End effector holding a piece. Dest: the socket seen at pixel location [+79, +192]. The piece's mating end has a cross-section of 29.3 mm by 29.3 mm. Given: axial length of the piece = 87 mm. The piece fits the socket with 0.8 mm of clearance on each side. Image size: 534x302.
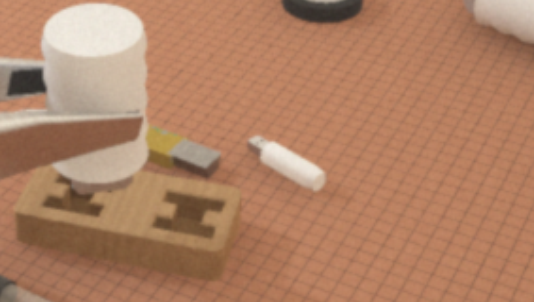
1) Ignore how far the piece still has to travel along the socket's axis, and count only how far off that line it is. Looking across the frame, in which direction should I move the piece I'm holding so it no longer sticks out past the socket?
To the left.
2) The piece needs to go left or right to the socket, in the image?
Left
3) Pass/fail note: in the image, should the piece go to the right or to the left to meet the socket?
To the left
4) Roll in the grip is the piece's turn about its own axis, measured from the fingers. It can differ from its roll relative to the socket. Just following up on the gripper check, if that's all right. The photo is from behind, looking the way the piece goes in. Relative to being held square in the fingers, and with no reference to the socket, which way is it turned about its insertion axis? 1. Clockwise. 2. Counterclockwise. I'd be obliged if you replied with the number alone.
1
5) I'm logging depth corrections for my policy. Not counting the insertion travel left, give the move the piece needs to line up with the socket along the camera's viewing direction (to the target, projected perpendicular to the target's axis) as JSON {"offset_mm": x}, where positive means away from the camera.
{"offset_mm": 23.0}
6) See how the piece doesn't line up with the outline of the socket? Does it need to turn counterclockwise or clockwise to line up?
clockwise
